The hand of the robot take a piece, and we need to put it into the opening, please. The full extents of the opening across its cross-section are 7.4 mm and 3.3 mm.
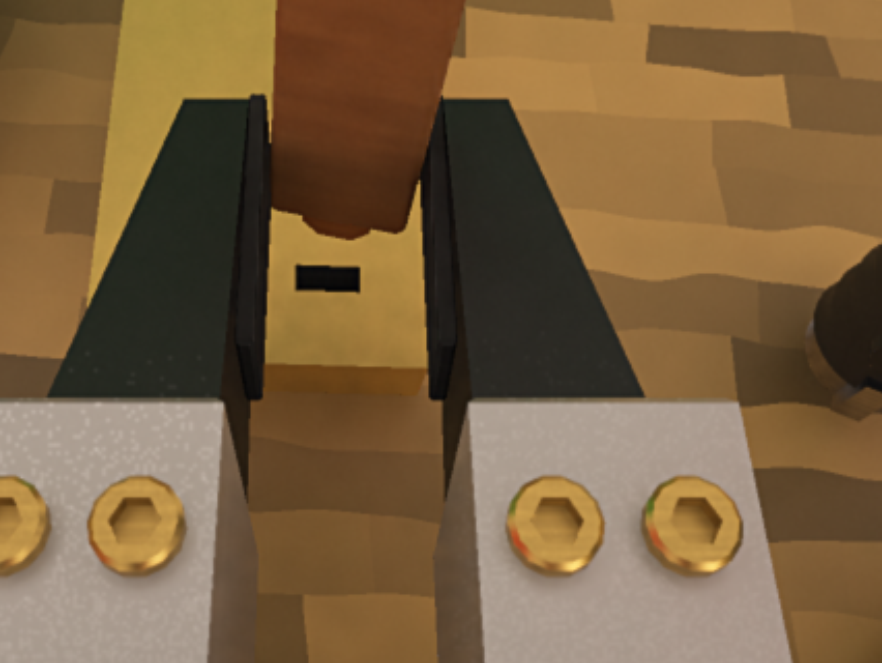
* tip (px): [335, 232]
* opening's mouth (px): [327, 278]
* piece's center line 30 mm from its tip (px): [362, 50]
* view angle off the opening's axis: 24.6°
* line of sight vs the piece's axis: 28.6°
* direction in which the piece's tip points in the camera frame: [-0.08, 0.50, 0.86]
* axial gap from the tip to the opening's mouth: 15 mm
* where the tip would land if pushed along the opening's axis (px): [326, 292]
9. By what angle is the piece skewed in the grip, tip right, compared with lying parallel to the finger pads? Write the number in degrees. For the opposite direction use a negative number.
-4.5
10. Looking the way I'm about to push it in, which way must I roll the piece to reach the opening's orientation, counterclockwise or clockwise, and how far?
Counterclockwise, 10.2°.
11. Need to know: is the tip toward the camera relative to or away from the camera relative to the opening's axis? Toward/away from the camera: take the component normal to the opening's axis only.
toward
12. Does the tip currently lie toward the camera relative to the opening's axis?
yes
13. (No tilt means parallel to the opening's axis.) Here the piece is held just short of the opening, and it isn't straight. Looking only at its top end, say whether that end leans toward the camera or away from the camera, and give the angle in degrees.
Away from the camera, 1.6°
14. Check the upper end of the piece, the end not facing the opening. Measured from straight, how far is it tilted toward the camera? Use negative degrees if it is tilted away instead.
-1.6°
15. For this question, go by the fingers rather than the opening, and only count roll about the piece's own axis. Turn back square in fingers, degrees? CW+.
-10.2°
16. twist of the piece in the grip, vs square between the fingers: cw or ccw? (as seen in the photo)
cw
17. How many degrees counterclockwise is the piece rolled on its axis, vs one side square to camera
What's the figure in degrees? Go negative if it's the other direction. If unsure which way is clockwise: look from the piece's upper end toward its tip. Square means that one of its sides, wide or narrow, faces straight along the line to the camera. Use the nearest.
-3.1
